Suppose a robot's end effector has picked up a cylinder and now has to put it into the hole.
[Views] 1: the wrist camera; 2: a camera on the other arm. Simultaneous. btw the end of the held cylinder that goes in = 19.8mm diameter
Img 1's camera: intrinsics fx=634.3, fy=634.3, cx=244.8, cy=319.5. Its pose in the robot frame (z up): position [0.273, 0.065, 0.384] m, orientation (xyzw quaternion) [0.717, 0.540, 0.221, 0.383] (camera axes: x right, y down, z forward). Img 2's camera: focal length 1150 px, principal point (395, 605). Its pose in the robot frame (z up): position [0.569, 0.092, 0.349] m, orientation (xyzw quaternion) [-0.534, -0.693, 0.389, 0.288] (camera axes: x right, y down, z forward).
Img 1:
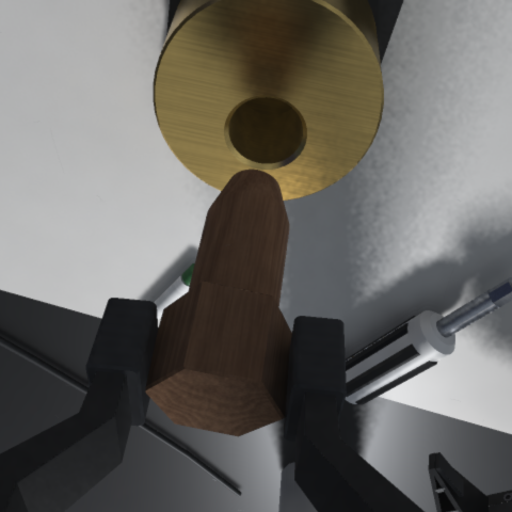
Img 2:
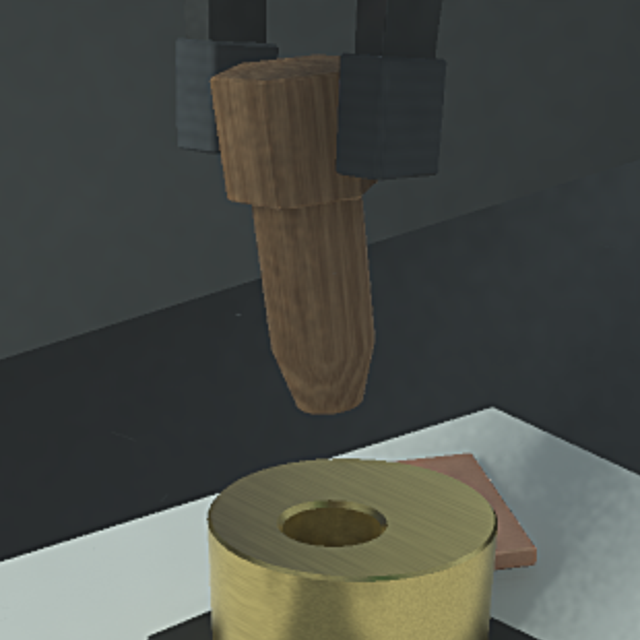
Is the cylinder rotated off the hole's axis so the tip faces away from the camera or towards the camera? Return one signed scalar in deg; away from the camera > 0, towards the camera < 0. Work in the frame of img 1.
-7.0
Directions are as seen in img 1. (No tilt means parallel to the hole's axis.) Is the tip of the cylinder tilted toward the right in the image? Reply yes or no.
yes
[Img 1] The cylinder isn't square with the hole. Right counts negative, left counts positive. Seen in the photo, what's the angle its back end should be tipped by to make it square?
-2.7°
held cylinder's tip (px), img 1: (254, 189)
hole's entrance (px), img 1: (265, 134)
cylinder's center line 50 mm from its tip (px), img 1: (221, 361)
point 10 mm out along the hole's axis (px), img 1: (263, 155)
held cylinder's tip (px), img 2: (329, 400)
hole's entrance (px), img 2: (332, 522)
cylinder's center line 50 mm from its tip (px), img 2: (299, 130)
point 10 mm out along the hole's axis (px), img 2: (332, 477)
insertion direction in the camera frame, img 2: [-0.04, 0.87, 0.48]
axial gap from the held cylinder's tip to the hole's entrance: 25.7 mm
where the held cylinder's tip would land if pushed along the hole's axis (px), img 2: (328, 520)
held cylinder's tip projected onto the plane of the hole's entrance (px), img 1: (261, 132)
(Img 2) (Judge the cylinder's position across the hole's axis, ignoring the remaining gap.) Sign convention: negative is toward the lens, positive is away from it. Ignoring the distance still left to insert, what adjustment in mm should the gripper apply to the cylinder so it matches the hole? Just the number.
-1.0
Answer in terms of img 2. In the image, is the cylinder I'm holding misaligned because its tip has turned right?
Yes
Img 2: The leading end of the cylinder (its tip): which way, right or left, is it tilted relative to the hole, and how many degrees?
Right, 6.6°
